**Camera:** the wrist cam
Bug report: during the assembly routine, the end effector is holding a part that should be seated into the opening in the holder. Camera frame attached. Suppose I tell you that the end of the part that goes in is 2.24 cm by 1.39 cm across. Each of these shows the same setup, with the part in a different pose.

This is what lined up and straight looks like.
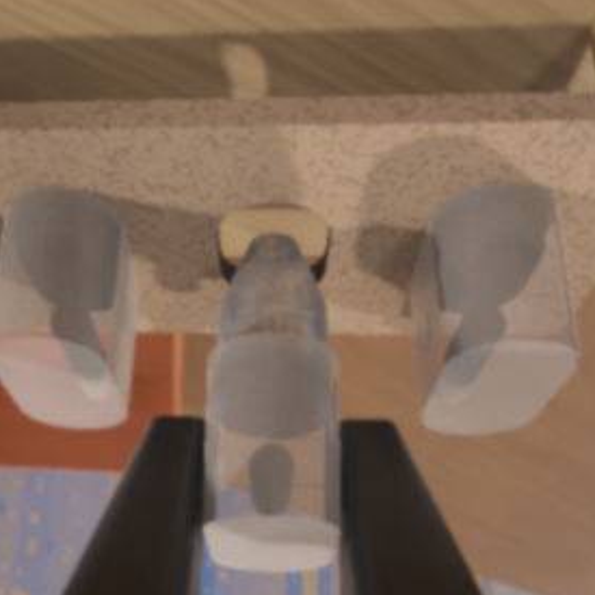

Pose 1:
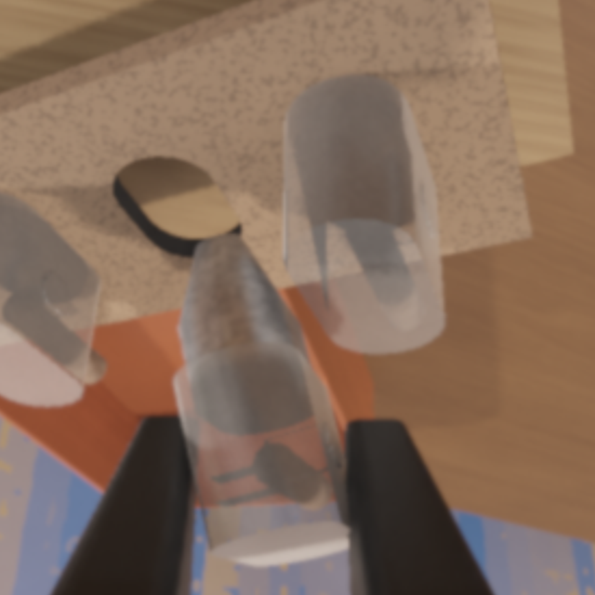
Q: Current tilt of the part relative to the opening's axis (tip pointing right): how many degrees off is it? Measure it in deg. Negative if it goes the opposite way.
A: -15.0

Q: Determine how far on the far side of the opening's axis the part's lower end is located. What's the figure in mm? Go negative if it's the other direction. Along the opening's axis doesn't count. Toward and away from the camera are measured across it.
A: -3.7

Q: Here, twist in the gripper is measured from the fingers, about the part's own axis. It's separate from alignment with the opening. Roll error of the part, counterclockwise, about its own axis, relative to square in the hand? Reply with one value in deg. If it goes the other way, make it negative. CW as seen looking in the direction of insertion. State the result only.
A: 16.3

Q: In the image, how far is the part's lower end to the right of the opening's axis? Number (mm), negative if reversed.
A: 6.9

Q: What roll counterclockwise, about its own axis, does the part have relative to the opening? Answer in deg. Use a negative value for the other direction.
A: -4.8

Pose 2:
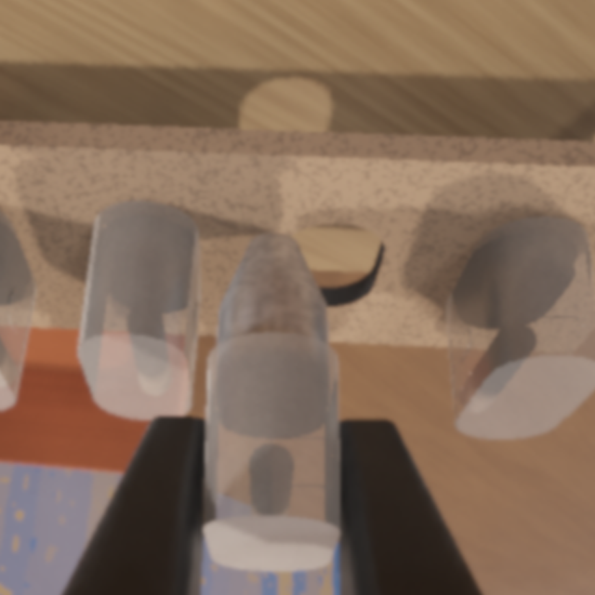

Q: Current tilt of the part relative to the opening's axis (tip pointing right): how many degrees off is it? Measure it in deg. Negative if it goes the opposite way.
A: -1.3

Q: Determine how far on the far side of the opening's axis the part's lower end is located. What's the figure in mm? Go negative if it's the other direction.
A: -12.1

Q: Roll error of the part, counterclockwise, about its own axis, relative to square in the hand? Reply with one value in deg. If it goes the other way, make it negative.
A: 0.0

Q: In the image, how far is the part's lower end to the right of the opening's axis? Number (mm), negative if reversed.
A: -8.1

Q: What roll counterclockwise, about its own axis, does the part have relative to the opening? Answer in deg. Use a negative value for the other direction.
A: 2.6

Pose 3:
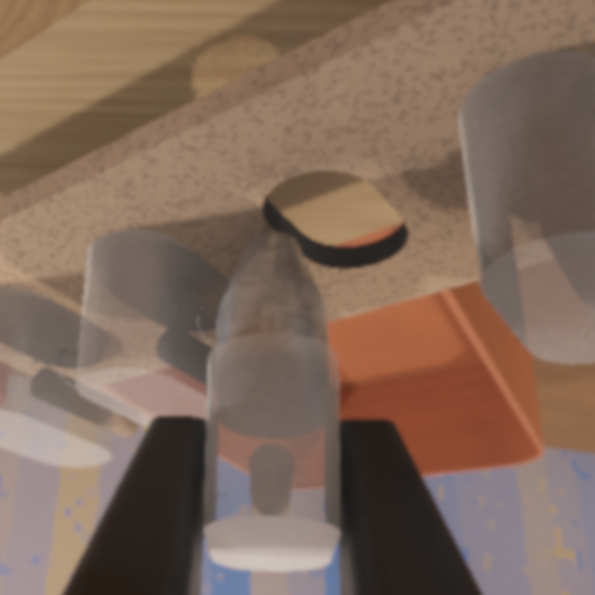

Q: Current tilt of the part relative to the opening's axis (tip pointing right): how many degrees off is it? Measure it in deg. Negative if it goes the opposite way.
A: 0.0

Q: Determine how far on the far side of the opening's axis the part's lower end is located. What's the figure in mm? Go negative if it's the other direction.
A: 4.4

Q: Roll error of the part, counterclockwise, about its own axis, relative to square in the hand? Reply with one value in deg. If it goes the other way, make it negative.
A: 0.0

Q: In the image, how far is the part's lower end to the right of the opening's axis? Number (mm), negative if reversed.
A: -8.6

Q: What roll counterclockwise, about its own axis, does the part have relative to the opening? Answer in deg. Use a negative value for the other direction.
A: -32.6

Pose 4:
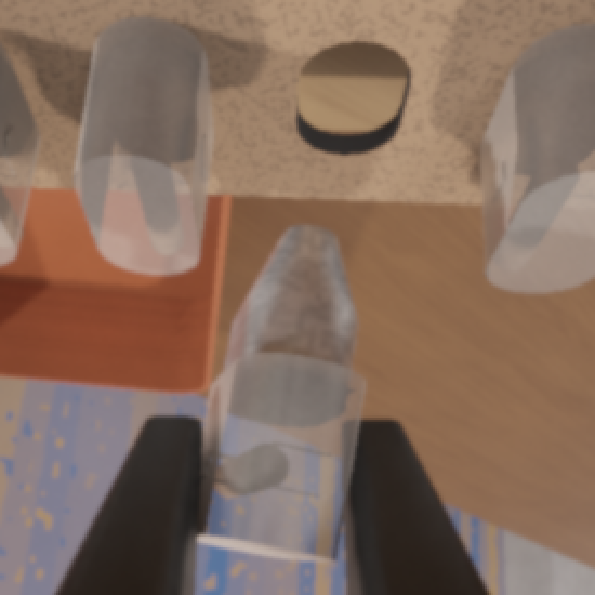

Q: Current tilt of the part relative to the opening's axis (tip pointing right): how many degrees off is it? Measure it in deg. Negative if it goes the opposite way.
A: 6.3

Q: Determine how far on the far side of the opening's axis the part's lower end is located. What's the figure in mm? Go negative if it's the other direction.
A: 0.3

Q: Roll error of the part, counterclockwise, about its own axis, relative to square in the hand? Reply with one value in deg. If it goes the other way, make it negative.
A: -14.6

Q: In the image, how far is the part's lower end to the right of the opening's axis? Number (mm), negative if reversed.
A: -5.1

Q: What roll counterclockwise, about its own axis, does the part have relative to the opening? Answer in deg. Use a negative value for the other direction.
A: -15.4

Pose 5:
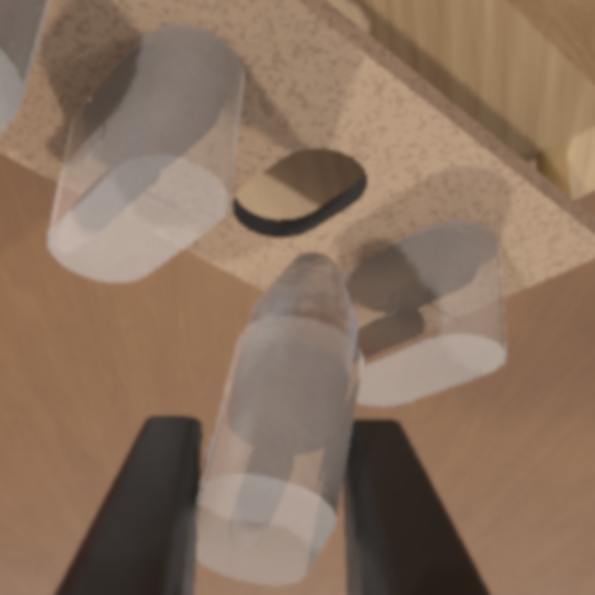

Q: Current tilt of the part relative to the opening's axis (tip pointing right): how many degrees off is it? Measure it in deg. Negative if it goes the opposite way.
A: 7.5

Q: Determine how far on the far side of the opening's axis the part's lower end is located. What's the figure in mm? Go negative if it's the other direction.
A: -3.1

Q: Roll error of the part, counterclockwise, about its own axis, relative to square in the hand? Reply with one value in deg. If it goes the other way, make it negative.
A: -9.1

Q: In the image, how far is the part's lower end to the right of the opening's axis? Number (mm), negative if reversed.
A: 2.6

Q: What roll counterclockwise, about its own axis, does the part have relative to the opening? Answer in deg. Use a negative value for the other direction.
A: 33.0

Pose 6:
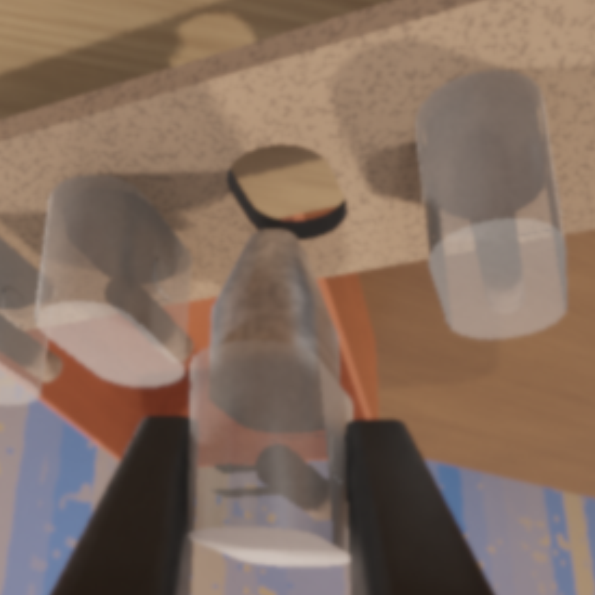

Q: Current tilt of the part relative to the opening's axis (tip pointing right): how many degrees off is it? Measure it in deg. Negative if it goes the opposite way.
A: 0.1

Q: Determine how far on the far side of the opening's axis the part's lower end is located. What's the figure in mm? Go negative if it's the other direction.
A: -4.7

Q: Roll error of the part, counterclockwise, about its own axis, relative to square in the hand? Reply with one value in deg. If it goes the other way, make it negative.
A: 19.3

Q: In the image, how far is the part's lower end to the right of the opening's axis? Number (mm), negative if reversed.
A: -1.5

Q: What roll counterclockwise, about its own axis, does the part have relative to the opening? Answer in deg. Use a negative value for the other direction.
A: -0.2
